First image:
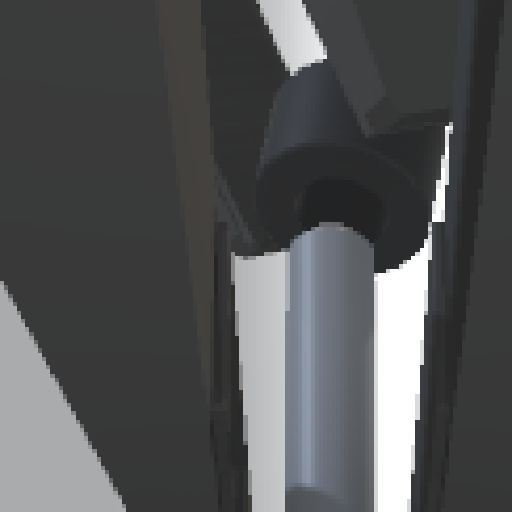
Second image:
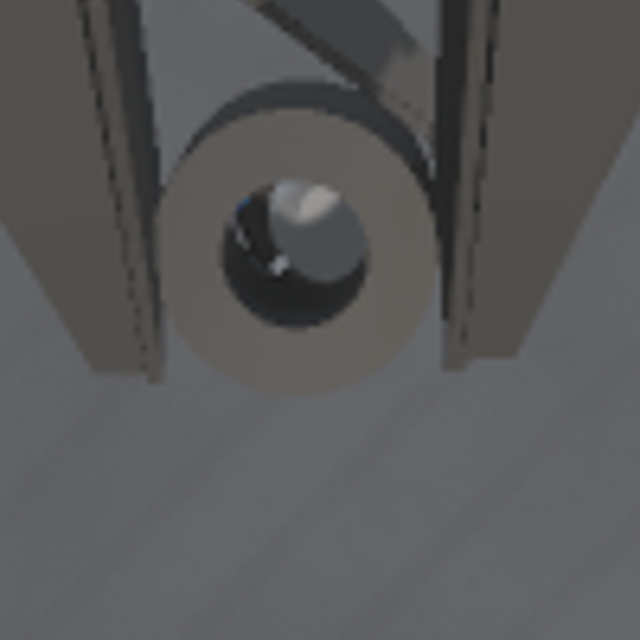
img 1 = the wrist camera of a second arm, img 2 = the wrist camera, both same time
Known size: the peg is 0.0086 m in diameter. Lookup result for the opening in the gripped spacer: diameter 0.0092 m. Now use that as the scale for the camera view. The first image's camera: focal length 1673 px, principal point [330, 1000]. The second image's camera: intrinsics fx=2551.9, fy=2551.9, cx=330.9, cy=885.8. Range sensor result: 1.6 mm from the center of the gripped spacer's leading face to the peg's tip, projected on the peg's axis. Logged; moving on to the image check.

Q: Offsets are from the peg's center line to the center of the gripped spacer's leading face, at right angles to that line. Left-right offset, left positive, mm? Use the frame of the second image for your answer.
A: 2.0 mm

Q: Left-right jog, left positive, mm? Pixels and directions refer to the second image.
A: -2.0 mm

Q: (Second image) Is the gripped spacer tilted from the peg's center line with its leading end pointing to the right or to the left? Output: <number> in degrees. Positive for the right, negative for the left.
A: 3

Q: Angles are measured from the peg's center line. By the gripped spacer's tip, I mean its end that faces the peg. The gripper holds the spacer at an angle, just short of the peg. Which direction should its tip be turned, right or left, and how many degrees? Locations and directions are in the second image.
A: Left, 3 degrees

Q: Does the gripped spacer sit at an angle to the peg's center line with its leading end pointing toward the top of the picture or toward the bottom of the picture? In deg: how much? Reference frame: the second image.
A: 10° up

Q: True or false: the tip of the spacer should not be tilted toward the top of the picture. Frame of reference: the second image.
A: True

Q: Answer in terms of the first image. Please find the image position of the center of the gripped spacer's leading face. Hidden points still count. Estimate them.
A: [341, 213]

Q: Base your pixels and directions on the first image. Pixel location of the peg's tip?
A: [330, 239]

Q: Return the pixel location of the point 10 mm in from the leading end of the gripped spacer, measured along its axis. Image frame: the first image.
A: [358, 132]

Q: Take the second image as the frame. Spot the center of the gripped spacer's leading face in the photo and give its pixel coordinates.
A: [304, 218]

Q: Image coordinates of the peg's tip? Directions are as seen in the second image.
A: [334, 218]

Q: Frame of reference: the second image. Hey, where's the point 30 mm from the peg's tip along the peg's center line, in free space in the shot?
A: [336, 247]

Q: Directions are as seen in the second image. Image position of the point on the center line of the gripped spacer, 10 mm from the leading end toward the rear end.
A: [294, 255]

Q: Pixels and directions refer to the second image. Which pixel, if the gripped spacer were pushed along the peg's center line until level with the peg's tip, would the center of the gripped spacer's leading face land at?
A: [304, 216]

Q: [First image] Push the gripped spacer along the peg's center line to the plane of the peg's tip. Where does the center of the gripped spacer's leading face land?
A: [341, 228]
